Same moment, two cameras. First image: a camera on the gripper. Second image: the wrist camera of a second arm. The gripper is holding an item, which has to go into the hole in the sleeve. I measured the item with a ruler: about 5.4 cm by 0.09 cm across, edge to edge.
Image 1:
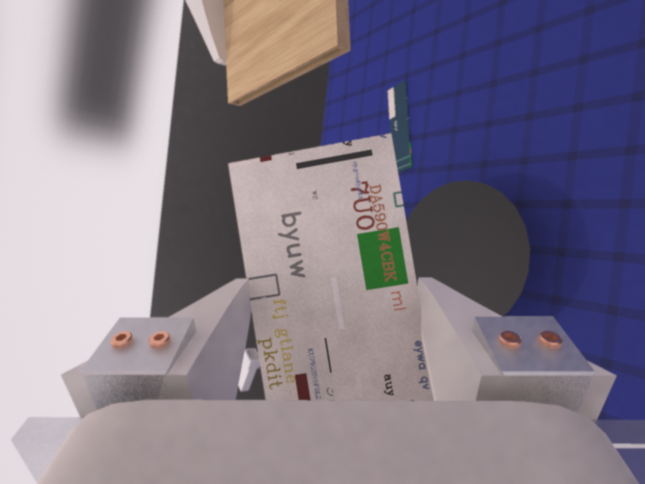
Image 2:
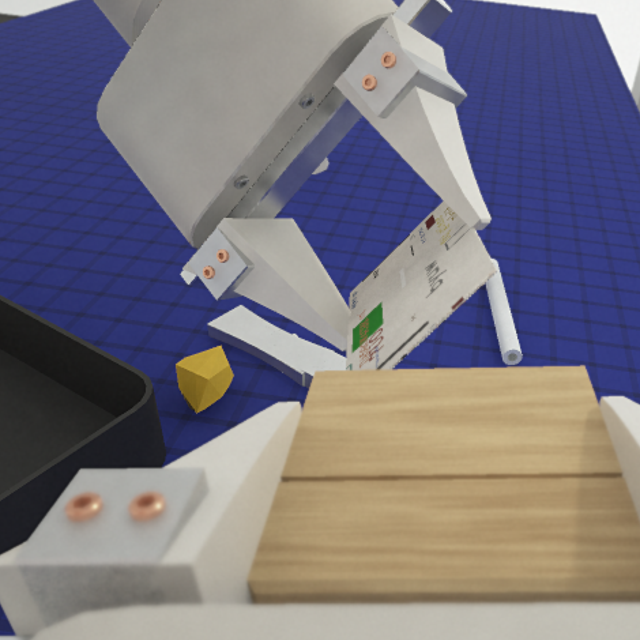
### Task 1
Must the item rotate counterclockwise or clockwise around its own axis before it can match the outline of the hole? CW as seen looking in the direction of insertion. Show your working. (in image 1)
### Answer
Across its tip, its midline runs from [232, 162] to [386, 134]
Matched to the hole, that would run from [263, 169] to [368, 121]
So it's rolled about 42° clockwise
So: Counterclockwise
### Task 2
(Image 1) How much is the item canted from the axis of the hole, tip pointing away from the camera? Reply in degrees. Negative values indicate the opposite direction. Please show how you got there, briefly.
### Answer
If it were straight, the item would be seen about 78° from end-on
It's seen about 75° from end-on
Its rear end leans 78 - 75 = 3° toward the camera, so its tip points away from the camera
So: 3
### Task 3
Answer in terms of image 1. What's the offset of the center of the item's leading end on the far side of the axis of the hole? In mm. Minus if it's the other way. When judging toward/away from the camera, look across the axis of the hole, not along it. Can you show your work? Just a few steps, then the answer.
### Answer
Image 1: tip at [308, 148], hole at [280, 80]
Image 2: tip at [417, 343], hole at [449, 378]
Let g be the gap along the axis, d the offset away from image 1's camera, and s the offset to the right in image 1
s ≈ 8.2 mm
In image 1 it looks 20.7 mm out along the axis: 0.93 g + 0.36 d - 0.01 s = 20.7
In image 2 it looks -7.9 mm across the axis (right is positive): 0.77 d - 0.64 s = -7.9
Solving: g = 23.7 mm, d = -3.4 mm
So: -3.4
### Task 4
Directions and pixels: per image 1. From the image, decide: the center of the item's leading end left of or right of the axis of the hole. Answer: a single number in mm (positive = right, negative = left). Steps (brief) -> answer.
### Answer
Tip at [308, 148], hole at [280, 80]
Gap along the axis ≈ 23.6 mm
Pushed straight in, it lands at [305, 75]
Its miss has a component of 24.9 px right
Scale that way ≈ 3.05 px/mm
Offset = 24.9 / 3.05 = 8.2 mm
So: 8.2
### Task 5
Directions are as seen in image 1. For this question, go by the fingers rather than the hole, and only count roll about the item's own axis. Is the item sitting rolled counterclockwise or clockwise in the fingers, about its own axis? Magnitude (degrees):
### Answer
Counterclockwise, 3 deg
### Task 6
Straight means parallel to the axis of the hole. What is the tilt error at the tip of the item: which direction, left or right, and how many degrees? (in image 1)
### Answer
Left, 7°
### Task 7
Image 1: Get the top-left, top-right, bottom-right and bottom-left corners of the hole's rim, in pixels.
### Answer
[232, 102], [337, 48], [344, 50], [239, 104]
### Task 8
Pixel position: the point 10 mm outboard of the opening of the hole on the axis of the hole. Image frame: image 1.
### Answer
[281, 110]
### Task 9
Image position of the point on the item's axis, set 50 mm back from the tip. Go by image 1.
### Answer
[333, 300]
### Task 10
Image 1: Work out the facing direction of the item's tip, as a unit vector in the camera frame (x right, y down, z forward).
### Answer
[-0.16, -0.99, 0.03]
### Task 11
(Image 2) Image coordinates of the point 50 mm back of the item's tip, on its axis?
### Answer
[406, 277]
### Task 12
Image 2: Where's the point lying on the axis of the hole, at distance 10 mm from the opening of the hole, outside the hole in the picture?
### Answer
[449, 355]
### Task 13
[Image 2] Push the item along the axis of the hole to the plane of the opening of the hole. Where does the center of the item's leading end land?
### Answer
[413, 394]
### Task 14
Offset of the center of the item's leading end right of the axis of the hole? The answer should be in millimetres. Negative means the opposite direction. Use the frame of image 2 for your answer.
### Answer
-7.7
